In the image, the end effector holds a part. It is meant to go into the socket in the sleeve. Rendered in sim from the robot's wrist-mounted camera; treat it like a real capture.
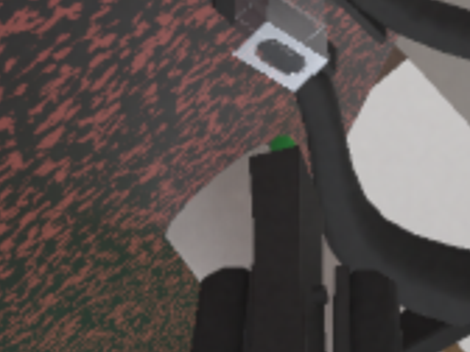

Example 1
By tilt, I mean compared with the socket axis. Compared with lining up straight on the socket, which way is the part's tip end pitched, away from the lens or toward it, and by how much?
Away from the lens, 2°

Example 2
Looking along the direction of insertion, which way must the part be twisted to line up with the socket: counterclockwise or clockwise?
counterclockwise

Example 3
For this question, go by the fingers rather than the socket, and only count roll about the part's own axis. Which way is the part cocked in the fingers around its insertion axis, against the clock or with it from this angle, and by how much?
Against the clock, 15°

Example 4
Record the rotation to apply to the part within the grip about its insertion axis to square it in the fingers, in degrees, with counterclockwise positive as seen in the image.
-15°

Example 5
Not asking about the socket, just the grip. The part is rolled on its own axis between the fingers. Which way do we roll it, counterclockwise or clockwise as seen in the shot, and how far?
Clockwise, 15°

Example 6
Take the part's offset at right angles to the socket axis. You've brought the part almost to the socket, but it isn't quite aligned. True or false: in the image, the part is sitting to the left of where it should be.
False

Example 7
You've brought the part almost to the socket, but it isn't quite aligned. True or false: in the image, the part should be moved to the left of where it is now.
True

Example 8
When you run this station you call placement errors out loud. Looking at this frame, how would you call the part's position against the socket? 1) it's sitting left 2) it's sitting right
2

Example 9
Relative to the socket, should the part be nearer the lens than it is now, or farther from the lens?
Nearer

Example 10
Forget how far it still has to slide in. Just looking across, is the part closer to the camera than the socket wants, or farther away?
farther away

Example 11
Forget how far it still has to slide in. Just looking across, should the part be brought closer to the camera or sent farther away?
closer
